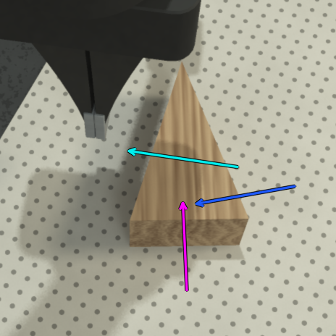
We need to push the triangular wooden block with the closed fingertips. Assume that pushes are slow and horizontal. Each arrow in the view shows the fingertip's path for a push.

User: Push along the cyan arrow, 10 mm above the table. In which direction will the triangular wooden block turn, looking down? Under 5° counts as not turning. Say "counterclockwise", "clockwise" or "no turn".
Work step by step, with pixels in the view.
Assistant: The push goes from (237, 166) to (128, 150).
In the view, it goes mostly left.
The center of mass is at (184, 179). Projected to the push's height, it's at (183, 188).
The push's line passes above the center of mass.
Pushing left, above the center of mass, turns it counterclockwise.
Answer: counterclockwise
